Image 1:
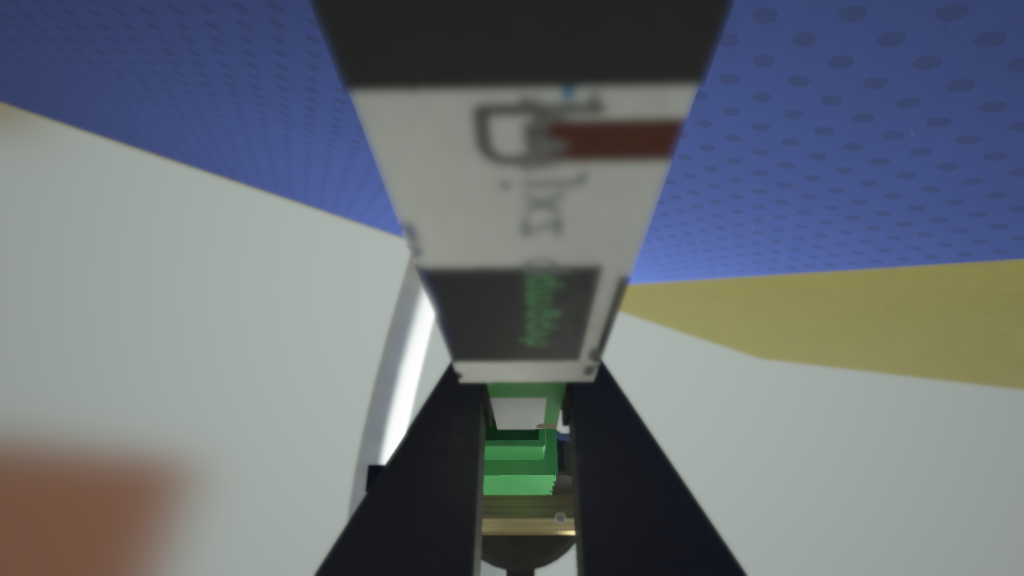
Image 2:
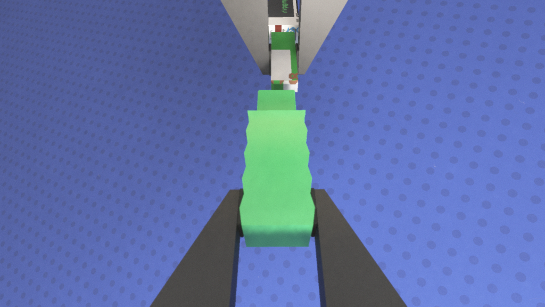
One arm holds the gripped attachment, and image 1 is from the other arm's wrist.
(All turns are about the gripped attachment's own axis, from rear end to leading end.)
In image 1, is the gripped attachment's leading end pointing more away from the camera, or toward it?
toward
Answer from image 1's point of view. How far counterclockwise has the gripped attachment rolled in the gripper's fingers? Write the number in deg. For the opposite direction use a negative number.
0
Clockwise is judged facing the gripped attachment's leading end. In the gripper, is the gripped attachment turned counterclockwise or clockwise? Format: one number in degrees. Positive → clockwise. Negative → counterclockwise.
0
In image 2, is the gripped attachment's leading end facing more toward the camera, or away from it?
away
